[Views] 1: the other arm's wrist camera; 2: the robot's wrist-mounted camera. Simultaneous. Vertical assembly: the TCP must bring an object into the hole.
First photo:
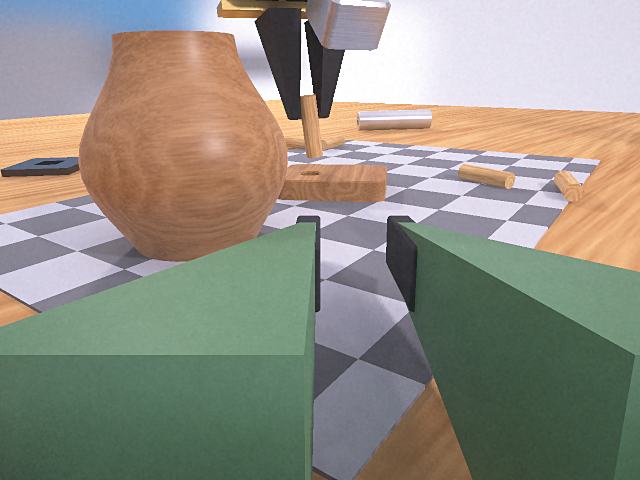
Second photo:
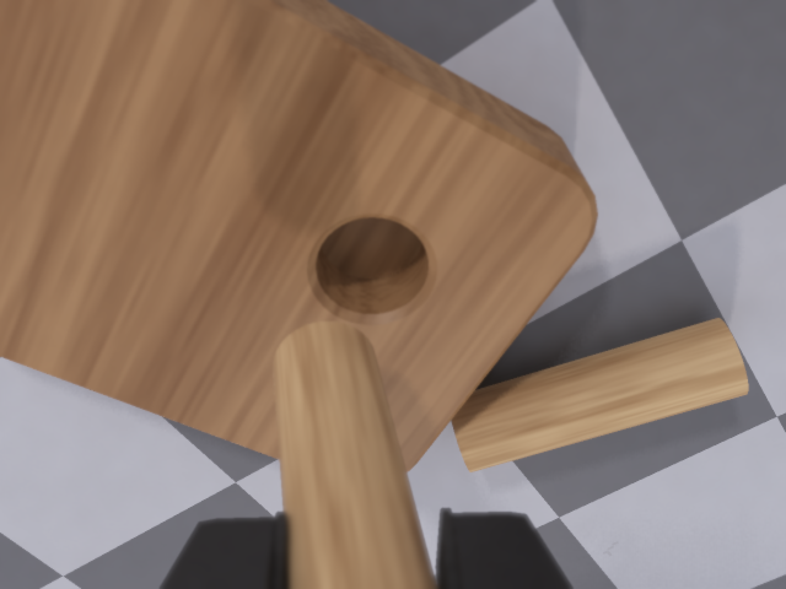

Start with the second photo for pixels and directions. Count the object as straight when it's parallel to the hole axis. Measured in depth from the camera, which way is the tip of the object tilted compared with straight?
Away from the camera

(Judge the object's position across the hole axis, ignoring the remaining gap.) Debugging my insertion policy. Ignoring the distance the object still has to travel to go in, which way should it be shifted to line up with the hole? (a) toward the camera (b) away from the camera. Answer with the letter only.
a

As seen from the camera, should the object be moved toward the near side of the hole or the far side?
near

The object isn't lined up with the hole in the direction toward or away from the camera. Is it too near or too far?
Too far

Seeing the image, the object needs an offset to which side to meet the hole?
The right

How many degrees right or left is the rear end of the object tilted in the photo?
7° right.

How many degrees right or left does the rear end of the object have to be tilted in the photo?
7° left.
